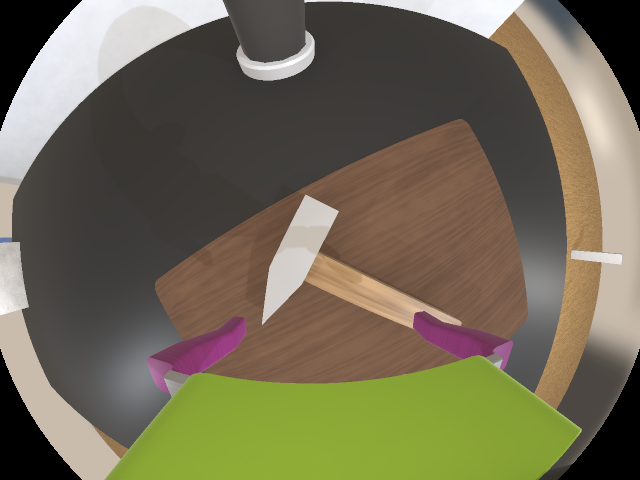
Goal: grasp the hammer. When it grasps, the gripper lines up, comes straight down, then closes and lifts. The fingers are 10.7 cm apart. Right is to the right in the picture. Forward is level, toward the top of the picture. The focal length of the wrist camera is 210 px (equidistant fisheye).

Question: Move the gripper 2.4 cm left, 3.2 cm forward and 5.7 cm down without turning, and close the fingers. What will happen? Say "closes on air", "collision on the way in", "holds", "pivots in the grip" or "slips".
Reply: holds
